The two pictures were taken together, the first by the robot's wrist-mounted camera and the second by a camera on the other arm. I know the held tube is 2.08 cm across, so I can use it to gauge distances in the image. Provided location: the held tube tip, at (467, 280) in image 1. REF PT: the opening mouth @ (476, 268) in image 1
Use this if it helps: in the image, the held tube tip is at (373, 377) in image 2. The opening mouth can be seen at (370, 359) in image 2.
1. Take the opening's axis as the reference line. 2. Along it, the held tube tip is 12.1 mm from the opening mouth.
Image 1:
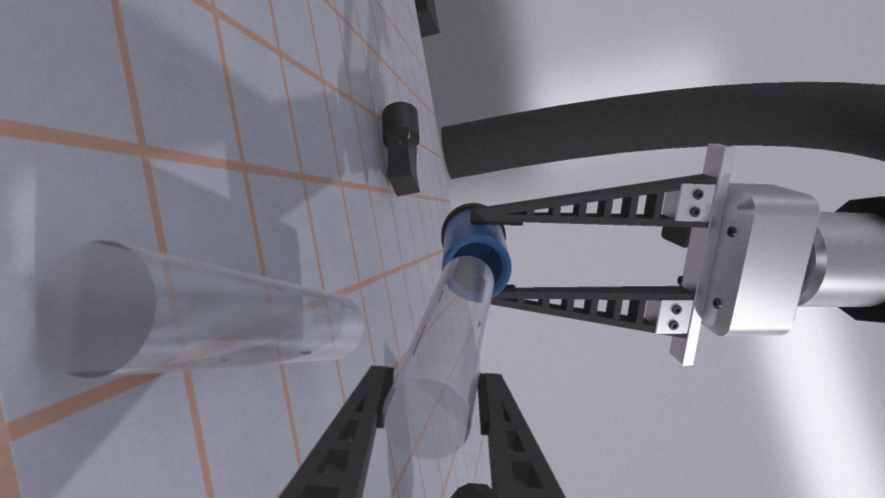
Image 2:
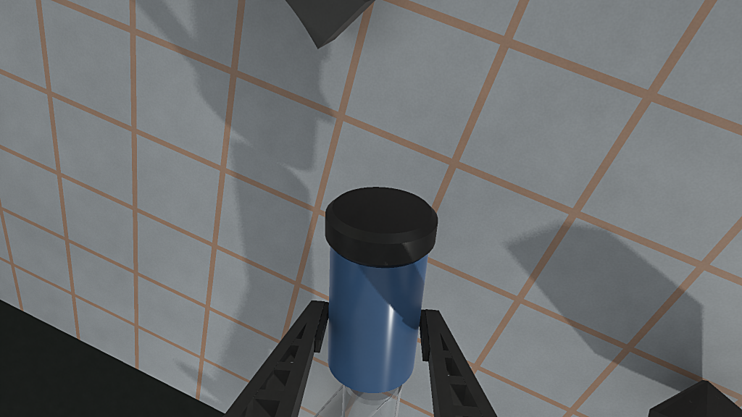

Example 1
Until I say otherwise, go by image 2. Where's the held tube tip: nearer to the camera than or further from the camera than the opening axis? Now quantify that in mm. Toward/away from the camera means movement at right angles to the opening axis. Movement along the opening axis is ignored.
further, 4 mm
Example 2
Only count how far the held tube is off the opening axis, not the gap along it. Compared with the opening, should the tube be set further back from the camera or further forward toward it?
Further forward
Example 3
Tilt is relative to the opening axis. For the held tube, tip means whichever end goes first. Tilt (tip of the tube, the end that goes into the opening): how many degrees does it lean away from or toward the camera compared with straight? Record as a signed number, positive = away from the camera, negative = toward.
-6.5°
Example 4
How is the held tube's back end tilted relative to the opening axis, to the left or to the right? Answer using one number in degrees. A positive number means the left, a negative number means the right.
0.5
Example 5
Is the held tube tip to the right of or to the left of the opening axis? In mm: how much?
right, 1 mm
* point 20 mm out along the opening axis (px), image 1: (478, 285)
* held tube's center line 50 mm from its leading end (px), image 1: (452, 330)
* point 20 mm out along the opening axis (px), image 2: (367, 402)
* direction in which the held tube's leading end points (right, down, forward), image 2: [0.06, -0.83, -0.56]
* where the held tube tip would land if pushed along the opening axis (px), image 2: (375, 351)
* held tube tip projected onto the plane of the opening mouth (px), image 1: (466, 270)
